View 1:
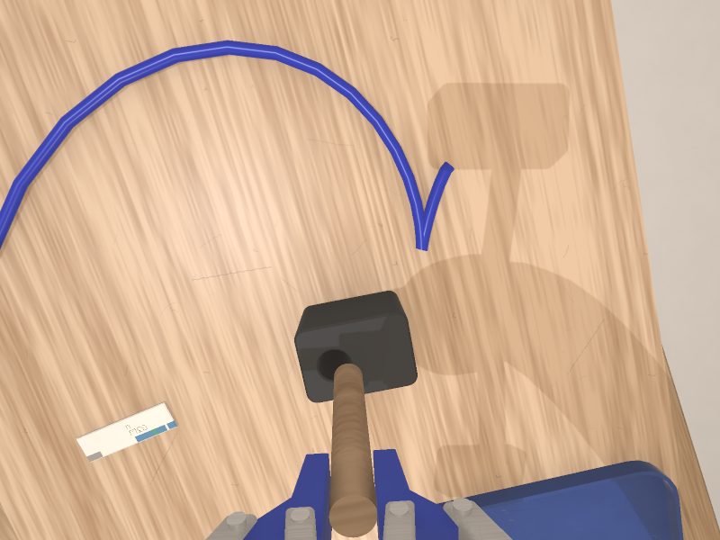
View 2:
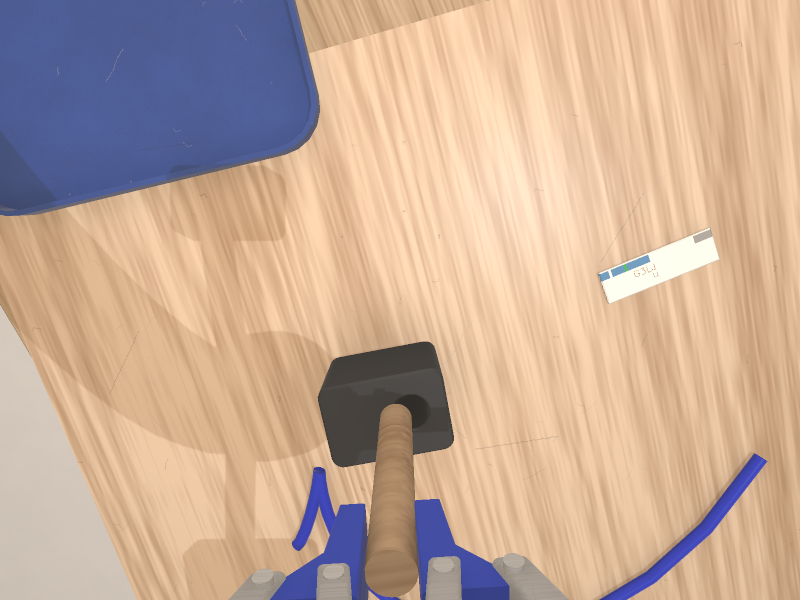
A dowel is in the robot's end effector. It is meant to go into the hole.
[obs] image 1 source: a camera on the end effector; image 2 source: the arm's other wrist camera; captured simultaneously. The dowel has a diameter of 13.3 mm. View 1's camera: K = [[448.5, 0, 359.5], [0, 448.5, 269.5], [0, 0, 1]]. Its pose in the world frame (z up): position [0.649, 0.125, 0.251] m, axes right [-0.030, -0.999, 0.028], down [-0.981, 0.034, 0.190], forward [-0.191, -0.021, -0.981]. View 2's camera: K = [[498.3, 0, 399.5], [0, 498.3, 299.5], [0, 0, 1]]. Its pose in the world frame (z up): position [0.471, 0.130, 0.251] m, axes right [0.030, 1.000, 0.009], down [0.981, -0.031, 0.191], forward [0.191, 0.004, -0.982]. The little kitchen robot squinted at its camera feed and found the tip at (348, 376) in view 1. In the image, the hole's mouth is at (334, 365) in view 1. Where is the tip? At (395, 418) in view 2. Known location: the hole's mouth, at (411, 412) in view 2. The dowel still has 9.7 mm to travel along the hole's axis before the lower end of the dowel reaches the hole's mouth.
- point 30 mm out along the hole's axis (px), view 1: (332, 393)
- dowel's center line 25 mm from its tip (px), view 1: (349, 402)
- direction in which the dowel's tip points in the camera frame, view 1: [-0.04, -0.19, 0.98]
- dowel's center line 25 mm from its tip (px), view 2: (395, 447)
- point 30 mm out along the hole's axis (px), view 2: (413, 444)
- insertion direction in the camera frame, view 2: [-0.01, -0.19, 0.98]
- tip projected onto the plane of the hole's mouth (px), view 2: (395, 409)
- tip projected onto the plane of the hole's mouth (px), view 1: (348, 368)
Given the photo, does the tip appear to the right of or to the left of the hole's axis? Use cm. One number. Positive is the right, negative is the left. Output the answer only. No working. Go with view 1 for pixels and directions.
0.7
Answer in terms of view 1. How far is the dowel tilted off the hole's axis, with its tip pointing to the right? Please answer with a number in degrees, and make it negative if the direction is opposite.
-1
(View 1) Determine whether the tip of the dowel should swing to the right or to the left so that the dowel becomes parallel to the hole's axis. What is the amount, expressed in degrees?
1 degree right
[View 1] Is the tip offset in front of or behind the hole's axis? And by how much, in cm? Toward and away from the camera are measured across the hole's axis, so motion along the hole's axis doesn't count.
0.1 cm behind
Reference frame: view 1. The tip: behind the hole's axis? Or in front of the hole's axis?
behind
